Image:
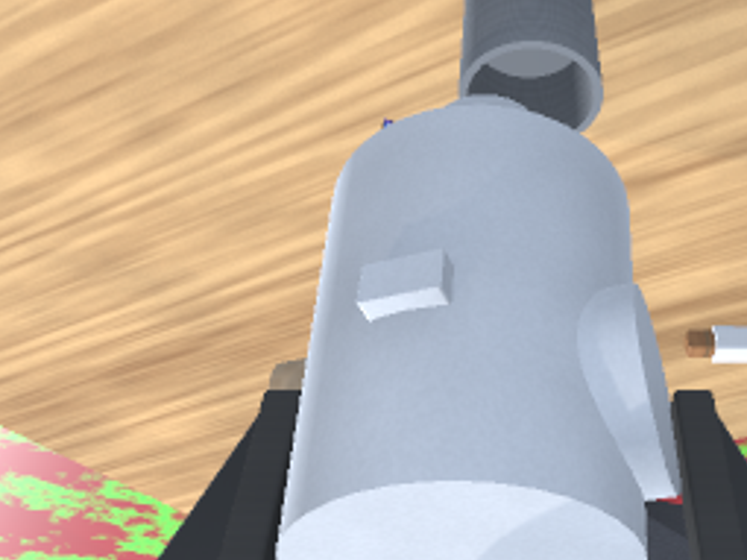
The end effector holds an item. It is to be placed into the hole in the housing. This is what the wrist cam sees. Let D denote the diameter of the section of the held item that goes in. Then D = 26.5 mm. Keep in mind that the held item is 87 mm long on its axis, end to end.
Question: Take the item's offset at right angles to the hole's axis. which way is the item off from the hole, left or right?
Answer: left

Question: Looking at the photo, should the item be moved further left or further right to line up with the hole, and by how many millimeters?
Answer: Further right, 9.8 mm

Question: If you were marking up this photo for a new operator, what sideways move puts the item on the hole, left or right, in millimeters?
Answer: Right, 9.8 mm

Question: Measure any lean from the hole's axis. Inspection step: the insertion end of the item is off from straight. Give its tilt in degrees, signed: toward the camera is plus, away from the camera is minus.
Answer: -4.7°

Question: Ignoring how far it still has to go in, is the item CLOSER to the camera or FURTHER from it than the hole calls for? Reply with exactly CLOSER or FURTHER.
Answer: FURTHER

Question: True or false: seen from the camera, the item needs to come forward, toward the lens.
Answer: True

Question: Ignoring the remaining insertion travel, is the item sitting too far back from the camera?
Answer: Yes.
